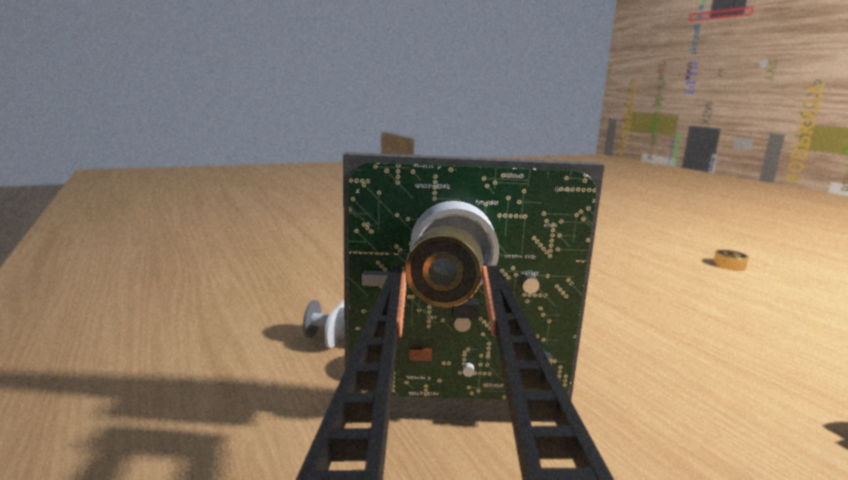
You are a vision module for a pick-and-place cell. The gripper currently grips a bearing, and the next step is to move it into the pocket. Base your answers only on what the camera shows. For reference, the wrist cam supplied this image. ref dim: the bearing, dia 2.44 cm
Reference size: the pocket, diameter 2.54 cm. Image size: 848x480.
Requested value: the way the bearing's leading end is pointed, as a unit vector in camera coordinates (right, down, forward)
[0.14, -0.29, 0.95]

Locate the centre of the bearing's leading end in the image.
(446, 260)

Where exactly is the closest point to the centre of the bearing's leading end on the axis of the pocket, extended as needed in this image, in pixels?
(455, 256)

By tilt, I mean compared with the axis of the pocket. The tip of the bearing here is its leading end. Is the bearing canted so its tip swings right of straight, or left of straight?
Right

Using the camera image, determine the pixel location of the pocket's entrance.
(454, 252)

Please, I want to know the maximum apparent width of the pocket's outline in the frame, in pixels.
74 px

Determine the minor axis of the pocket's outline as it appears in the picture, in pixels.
70 px

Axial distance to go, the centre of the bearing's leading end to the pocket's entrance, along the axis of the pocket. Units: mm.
4.7 mm

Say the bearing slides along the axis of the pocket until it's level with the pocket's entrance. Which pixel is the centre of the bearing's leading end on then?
(446, 256)

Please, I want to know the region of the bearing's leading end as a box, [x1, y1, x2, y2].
[411, 226, 482, 294]

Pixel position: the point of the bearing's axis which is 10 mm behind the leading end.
(443, 271)

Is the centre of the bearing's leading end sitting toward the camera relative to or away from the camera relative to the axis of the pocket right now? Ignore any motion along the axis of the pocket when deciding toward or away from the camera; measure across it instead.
Away

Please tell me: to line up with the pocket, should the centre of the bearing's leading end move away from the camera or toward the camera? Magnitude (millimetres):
Toward, 1.2 mm

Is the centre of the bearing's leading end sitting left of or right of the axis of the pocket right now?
Left
